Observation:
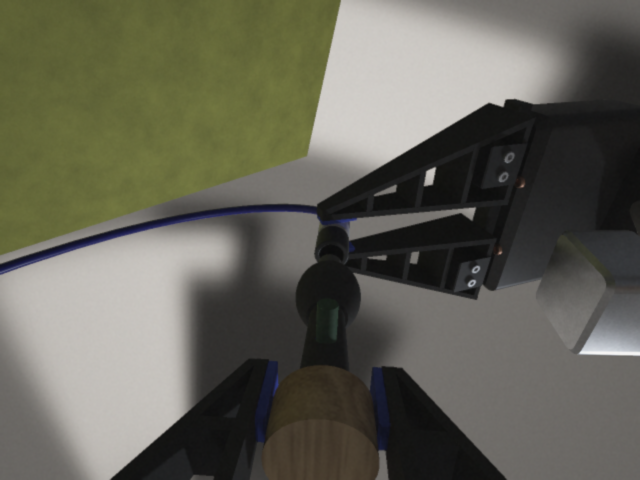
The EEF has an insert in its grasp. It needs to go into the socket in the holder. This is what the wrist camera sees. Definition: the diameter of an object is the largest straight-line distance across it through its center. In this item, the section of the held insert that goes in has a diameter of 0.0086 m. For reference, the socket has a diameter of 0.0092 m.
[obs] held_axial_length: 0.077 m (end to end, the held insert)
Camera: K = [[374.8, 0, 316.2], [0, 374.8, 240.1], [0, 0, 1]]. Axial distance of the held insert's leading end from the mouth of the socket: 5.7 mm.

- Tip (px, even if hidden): [329, 264]
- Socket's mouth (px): [331, 255]
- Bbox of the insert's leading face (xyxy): [318, 254, 341, 274]
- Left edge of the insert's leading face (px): [318, 263]
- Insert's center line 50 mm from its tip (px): [325, 356]
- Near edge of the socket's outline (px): [332, 245]
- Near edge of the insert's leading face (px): [330, 254]
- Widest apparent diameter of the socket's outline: 25 px
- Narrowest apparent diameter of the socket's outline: 20 px
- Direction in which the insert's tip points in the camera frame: [0.05, -0.37, 0.93]
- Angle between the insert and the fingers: 0°
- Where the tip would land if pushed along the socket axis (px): [330, 255]
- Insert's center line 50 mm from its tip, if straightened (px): [316, 383]
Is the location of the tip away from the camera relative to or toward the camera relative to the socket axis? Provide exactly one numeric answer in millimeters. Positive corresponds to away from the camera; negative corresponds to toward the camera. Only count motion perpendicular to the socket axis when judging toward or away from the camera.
0
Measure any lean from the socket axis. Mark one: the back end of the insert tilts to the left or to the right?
right
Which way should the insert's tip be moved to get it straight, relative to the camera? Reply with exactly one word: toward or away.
toward
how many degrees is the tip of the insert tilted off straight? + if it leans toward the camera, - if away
-11°
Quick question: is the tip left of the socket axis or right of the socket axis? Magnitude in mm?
0 mm
